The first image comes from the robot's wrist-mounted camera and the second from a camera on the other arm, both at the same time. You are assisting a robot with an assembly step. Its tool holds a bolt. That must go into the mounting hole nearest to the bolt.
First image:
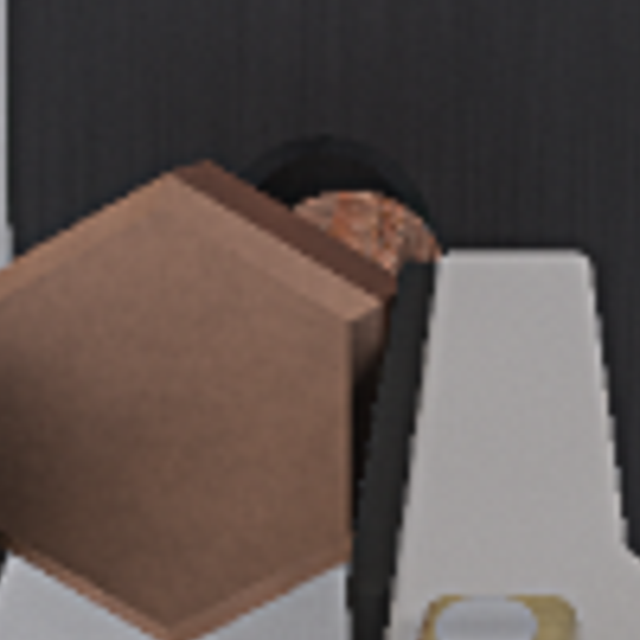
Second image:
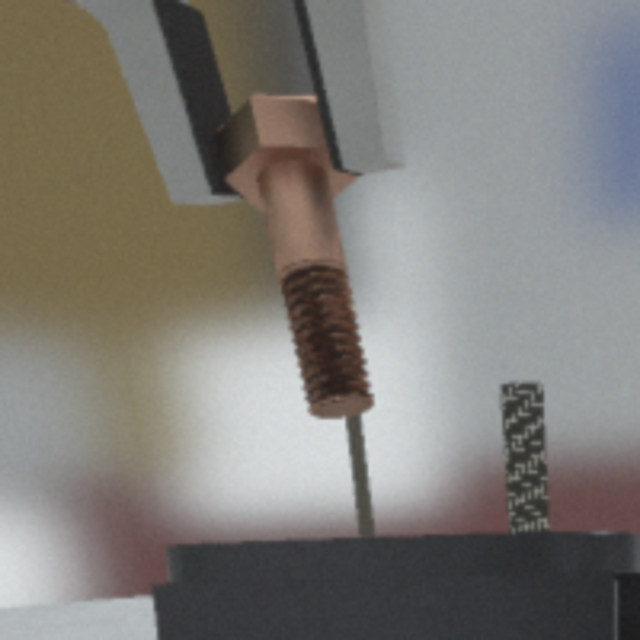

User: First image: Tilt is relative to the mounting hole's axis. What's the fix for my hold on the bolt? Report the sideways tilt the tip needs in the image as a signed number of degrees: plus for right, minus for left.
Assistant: -9°

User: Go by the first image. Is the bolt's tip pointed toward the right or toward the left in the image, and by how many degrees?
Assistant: Toward the right, 9°

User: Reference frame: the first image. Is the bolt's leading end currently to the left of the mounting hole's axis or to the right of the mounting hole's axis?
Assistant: Right

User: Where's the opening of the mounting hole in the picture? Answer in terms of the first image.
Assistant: [325, 244]

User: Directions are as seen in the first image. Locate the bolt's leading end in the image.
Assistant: [357, 280]

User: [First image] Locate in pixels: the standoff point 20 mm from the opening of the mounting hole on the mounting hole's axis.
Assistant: [316, 272]

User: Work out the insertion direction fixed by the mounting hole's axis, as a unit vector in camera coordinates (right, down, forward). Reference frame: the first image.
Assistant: [-0.09, -0.17, 0.98]

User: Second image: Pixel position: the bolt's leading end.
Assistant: [342, 410]

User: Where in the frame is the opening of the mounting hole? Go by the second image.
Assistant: [334, 546]

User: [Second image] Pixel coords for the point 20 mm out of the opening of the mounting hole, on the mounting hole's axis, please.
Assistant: [328, 458]

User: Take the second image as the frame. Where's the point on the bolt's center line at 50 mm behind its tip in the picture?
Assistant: [292, 176]

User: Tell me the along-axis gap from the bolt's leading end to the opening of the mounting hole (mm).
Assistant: 30.6 mm

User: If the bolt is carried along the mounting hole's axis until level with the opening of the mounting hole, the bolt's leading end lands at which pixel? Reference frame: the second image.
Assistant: [351, 545]

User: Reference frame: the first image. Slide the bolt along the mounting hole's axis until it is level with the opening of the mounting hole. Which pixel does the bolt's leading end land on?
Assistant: [365, 236]
